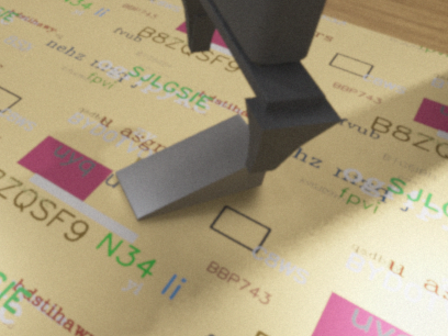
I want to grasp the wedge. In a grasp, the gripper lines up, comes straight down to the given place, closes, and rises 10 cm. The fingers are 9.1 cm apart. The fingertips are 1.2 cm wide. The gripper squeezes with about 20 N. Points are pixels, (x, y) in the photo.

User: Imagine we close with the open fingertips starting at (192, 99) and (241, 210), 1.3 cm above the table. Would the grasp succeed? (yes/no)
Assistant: yes
